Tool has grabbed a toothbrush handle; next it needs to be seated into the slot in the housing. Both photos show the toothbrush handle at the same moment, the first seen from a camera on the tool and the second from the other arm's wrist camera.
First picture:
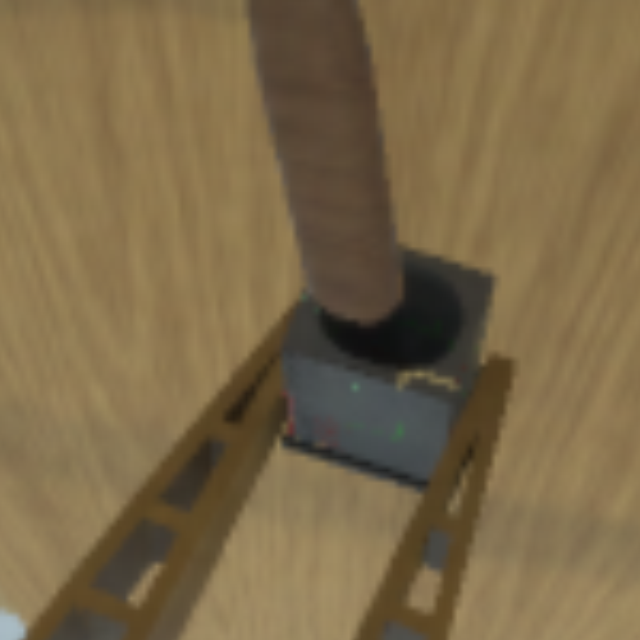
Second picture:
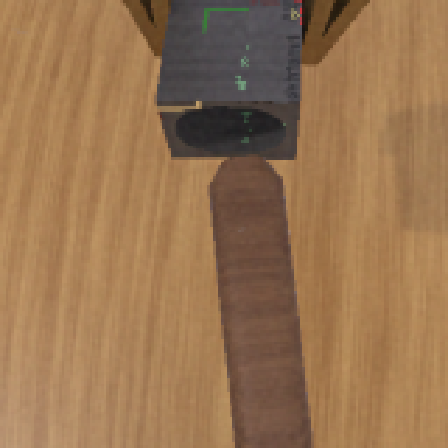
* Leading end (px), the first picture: [358, 304]
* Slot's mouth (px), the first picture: [389, 311]
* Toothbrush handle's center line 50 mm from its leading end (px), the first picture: [307, 31]
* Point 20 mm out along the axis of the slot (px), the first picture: [392, 245]
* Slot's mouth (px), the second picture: [230, 131]
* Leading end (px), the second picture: [243, 162]
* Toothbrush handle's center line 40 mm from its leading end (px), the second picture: [269, 402]
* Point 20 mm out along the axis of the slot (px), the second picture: [222, 233]
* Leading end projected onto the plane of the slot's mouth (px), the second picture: [246, 119]
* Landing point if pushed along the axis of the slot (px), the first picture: [358, 330]
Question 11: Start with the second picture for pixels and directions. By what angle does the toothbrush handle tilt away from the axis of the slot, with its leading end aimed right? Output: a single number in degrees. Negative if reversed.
-9
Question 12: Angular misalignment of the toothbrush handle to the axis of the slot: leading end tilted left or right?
Left
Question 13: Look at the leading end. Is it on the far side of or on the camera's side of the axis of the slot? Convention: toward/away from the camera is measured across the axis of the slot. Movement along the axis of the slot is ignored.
Camera's side
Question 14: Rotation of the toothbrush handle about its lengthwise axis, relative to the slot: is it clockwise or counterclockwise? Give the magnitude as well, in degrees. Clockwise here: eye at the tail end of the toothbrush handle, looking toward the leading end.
Clockwise, 3°
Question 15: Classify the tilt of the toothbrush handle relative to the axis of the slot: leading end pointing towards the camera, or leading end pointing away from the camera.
Towards
